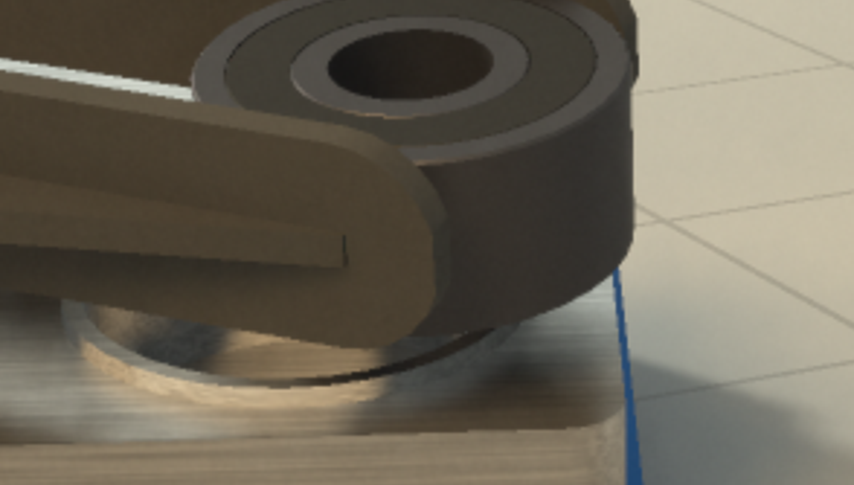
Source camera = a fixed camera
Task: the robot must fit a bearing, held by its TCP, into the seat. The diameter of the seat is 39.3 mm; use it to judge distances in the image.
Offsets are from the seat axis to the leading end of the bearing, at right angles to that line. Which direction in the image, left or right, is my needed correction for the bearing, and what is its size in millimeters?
Left, 12 mm
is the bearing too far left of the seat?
no
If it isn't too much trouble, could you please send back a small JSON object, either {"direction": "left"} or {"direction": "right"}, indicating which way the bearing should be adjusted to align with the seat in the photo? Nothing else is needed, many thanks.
{"direction": "left"}
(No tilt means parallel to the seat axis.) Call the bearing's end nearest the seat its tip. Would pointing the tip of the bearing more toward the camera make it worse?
No
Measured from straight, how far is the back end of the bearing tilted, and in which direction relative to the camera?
2°, toward the camera
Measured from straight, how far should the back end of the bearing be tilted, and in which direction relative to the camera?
2°, away from the camera
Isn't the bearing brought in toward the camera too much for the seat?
Yes
